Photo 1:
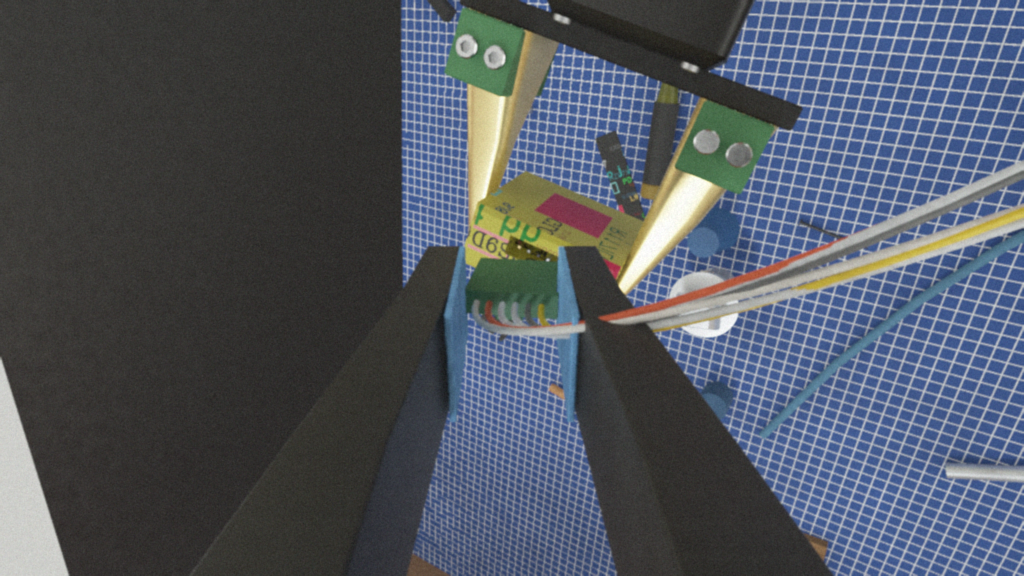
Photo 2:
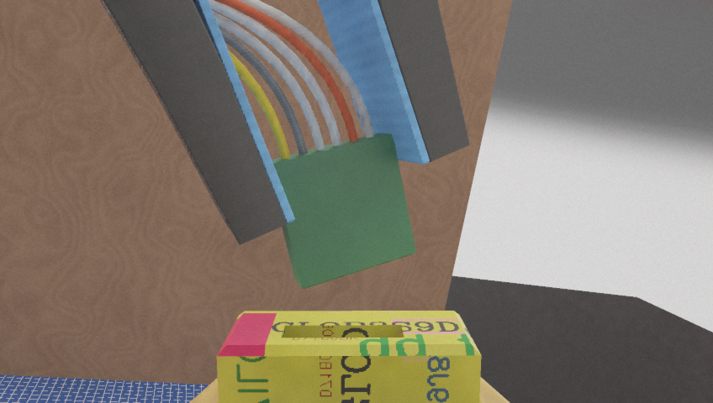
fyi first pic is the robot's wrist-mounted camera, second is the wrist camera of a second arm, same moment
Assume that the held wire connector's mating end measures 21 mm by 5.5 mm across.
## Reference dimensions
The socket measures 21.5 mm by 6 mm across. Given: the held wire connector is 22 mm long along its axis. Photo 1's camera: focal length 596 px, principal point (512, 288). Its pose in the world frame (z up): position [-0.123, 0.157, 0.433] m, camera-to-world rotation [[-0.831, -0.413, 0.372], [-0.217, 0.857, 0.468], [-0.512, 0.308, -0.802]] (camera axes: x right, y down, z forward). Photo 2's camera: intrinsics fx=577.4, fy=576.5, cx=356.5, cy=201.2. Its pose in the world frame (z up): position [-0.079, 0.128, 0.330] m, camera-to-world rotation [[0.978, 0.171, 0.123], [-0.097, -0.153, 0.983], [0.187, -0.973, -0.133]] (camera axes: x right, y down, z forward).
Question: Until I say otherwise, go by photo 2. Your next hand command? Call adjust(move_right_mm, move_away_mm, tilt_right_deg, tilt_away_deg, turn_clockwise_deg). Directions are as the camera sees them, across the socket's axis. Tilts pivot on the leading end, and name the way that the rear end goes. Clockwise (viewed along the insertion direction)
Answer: adjust(-2.3, 0.8, 12, 4, 18)
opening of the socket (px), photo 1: (541, 259)
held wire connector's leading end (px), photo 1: (520, 268)
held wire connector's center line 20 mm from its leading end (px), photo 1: (509, 301)
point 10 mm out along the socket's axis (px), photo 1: (529, 272)
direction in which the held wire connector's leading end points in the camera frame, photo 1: [0.14, -0.41, 0.90]
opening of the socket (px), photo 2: (343, 331)
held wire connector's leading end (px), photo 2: (356, 267)
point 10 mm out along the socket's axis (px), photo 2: (342, 277)
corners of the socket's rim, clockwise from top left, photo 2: (284, 325), (401, 325), (404, 337), (281, 337)
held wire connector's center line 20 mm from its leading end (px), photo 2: (331, 156)
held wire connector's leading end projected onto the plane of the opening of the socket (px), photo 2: (355, 333)
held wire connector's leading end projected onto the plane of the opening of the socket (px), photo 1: (534, 253)
